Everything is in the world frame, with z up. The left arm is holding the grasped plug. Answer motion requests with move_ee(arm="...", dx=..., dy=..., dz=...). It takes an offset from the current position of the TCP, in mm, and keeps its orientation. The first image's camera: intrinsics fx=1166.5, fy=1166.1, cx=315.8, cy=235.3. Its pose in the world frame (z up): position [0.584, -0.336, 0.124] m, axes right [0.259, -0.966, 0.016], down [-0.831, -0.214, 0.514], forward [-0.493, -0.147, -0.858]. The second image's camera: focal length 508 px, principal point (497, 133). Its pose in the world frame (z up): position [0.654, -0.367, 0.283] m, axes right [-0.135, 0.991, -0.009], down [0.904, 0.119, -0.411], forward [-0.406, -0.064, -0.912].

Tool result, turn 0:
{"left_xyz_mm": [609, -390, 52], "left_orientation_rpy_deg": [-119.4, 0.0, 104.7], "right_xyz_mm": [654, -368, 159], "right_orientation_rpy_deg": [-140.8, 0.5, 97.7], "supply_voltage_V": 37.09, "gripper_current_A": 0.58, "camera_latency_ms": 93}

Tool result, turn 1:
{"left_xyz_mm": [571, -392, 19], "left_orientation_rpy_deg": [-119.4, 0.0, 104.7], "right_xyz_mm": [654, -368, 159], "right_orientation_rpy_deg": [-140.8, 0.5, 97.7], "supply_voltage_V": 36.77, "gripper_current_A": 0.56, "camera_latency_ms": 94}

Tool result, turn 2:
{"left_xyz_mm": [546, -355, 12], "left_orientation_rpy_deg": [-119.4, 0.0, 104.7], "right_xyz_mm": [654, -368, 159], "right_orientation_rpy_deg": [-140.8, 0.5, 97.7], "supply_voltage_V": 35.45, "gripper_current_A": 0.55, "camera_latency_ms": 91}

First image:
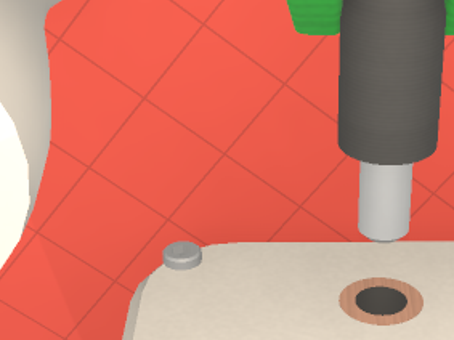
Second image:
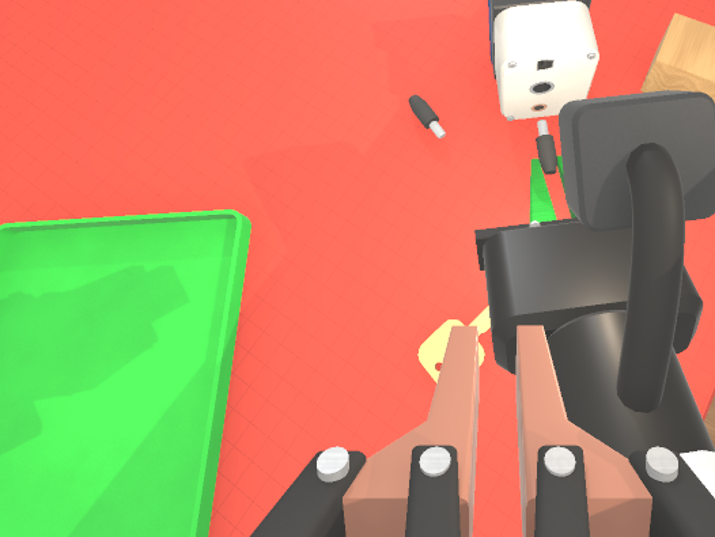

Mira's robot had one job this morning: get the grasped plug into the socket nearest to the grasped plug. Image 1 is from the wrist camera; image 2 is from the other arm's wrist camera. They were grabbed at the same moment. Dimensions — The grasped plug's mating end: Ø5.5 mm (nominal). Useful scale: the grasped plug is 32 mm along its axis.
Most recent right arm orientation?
[-140.8, 0.5, 97.7]
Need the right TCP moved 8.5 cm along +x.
move_ee(arm="right", dx=85, dy=0, dz=0)
